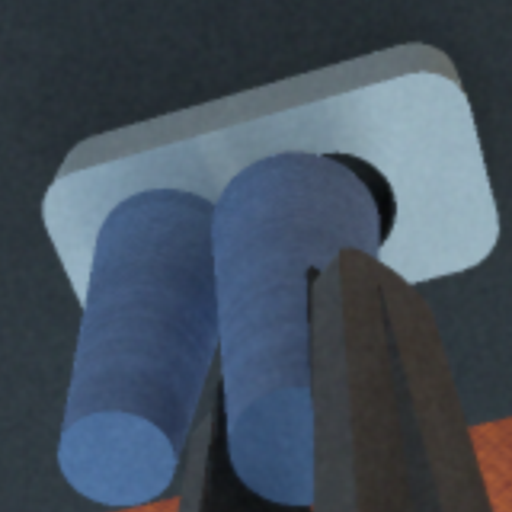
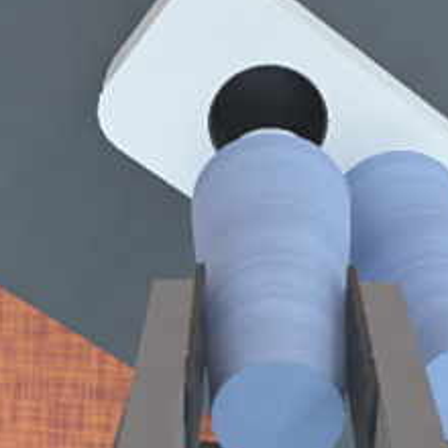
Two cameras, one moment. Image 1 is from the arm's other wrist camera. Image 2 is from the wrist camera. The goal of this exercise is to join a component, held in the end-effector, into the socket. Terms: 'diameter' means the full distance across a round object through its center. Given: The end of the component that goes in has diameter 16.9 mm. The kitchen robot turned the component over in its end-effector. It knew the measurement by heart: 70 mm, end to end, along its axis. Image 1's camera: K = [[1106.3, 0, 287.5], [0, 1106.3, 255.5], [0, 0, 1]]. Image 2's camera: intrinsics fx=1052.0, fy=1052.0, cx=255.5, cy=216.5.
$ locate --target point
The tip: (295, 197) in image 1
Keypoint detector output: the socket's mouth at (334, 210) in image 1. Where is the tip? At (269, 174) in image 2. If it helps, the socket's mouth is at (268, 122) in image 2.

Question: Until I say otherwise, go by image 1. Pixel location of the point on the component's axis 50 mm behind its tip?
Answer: (298, 353)
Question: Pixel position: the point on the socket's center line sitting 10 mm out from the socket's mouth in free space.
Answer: (335, 237)
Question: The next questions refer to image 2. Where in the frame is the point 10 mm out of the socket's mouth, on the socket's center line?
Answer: (271, 143)
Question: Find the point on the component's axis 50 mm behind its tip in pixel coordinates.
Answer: (275, 325)
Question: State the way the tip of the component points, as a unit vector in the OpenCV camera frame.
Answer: [0.00, -0.42, 0.91]
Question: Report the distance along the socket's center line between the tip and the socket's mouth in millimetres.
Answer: 4 mm
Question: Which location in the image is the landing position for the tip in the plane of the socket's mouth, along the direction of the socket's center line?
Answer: (268, 164)
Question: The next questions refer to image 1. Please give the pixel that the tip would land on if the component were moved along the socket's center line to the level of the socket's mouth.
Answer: (295, 186)
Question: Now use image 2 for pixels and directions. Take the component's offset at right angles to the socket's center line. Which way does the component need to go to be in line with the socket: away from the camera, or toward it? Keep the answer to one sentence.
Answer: It needs to go toward the camera.
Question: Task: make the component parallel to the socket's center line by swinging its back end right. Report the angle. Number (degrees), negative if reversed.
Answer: 3
